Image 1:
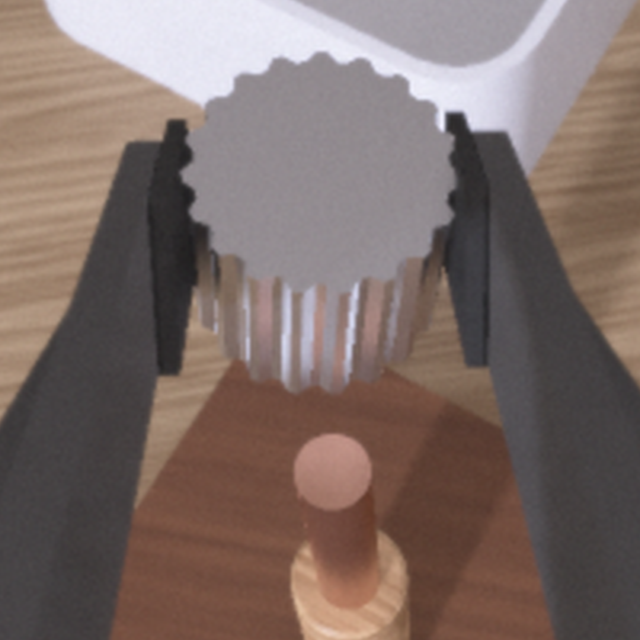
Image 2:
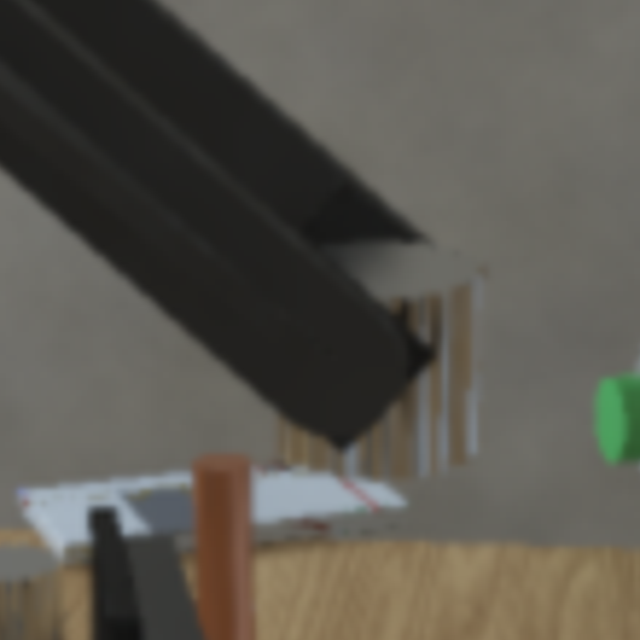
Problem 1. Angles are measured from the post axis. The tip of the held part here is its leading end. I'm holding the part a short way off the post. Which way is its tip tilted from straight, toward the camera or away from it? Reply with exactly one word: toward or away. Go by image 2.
away
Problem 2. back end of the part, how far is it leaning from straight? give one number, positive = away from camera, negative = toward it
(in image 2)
-5°
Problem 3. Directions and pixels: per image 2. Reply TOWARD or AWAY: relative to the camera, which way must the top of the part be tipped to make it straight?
AWAY
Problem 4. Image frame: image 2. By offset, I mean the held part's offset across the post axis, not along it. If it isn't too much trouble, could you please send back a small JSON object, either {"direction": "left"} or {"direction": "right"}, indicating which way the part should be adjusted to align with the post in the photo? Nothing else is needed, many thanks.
{"direction": "left"}
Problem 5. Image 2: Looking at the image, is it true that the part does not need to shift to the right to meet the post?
Yes
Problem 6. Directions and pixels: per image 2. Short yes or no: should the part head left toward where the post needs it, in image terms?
Yes
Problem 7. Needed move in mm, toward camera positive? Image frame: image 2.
-3.3 mm
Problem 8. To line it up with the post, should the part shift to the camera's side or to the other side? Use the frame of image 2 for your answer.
the other side
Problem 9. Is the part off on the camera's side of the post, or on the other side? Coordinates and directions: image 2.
the camera's side
